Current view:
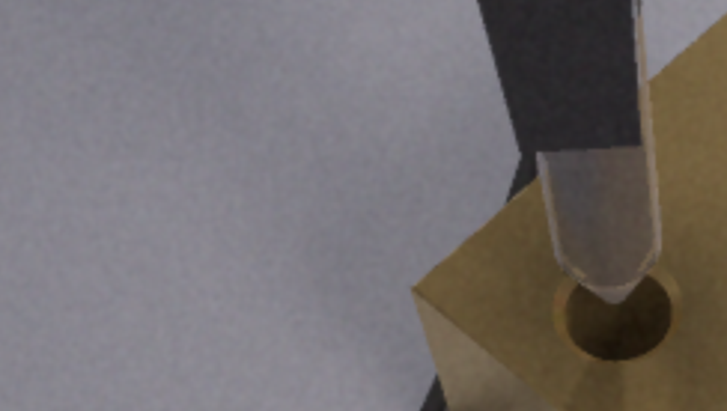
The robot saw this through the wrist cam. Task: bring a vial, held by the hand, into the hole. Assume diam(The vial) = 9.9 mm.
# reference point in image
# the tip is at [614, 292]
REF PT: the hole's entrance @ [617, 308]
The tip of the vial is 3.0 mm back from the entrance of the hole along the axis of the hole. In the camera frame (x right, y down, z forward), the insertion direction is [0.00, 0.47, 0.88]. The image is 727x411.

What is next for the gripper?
It's lined up and straight, so slide it straight in.
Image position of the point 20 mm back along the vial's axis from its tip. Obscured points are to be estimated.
[597, 170]
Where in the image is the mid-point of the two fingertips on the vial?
[578, 49]
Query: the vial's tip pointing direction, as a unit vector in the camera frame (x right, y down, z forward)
[0.00, 0.47, 0.88]
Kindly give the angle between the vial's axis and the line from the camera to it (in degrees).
32 degrees
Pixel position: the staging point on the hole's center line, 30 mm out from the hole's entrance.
[593, 120]
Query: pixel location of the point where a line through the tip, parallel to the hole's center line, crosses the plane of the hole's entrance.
[616, 308]
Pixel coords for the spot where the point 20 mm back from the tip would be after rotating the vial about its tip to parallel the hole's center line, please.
[598, 170]
